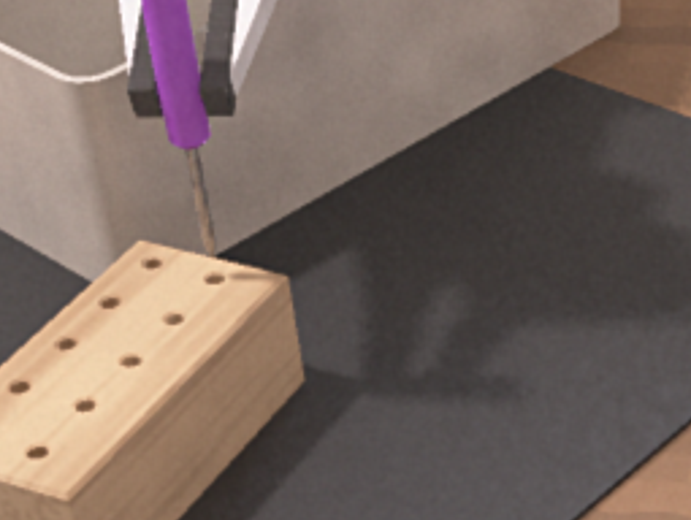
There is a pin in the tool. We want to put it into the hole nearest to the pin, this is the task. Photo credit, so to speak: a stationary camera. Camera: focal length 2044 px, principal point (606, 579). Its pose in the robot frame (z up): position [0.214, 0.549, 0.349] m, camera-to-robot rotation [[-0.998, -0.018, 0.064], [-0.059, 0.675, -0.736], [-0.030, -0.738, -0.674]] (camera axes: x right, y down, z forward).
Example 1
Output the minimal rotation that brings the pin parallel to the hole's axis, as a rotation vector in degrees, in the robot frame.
[0, 0, 0]

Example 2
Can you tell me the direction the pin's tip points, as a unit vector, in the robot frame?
[0.00, 0.00, -1.00]

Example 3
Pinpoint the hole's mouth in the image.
(215, 277)

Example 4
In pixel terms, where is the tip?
(212, 258)

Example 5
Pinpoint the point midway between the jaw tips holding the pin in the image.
(180, 104)

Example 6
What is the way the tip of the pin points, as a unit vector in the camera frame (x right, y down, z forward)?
[0.03, 0.74, 0.67]

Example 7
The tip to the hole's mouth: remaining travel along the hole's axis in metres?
0.0056 m

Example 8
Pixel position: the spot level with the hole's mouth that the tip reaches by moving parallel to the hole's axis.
(215, 275)
